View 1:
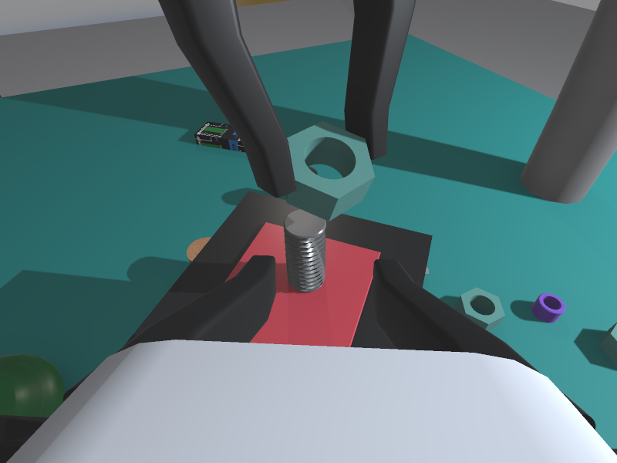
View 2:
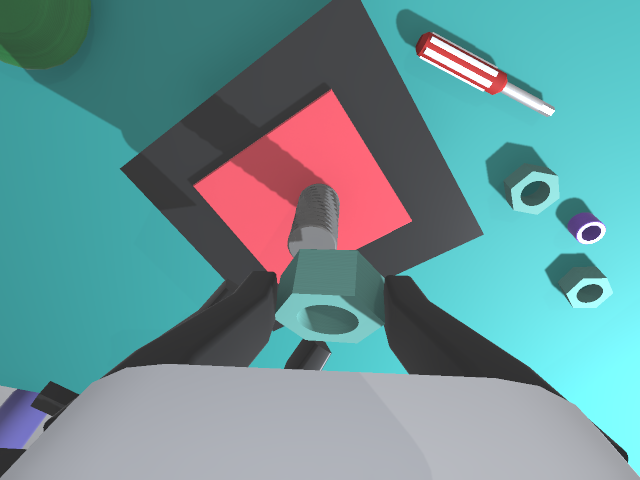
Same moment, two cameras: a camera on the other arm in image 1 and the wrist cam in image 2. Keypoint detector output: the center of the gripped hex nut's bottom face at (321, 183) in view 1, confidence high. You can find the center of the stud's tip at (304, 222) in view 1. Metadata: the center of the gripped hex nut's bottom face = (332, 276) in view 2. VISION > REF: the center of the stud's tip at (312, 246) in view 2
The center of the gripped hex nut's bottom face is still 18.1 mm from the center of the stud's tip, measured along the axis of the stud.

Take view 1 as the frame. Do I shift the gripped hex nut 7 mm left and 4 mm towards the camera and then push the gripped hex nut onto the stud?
Not yet. Tilt the gripped hex nut's tail end 9 degrees left and 18 degrees away from the camera, pivoting on its leading end. Then make that move, and guide it straight on.
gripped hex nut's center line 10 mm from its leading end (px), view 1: (326, 168)
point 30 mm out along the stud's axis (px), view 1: (303, 165)
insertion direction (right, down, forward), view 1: [0.01, 0.71, 0.70]
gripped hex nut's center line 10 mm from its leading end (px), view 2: (329, 301)
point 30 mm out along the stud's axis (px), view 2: (304, 295)
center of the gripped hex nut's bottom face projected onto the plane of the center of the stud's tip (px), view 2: (334, 249)
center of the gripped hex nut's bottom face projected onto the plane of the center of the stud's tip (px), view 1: (321, 215)
